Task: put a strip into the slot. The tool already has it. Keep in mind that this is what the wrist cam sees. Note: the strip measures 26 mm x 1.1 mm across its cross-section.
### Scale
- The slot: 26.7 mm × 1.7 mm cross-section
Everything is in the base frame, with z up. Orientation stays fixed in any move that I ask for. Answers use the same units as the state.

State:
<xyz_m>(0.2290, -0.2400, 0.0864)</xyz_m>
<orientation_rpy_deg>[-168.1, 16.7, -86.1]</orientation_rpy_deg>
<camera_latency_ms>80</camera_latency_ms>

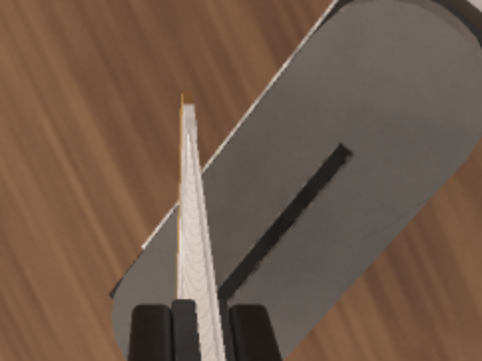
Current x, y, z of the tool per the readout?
(0.2290, -0.2400, 0.0864)
